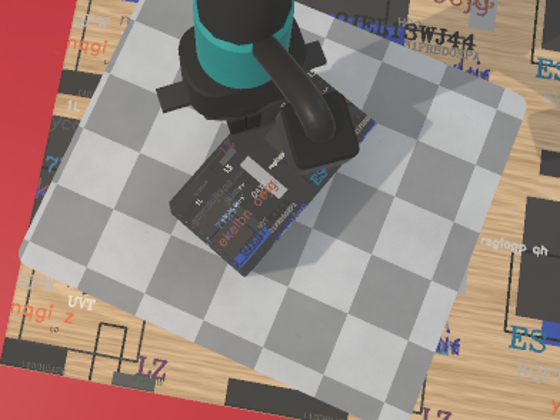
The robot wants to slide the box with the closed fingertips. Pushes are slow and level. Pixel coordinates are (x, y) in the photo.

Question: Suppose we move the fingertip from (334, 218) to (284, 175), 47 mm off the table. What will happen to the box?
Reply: It slides along with almost no turn.
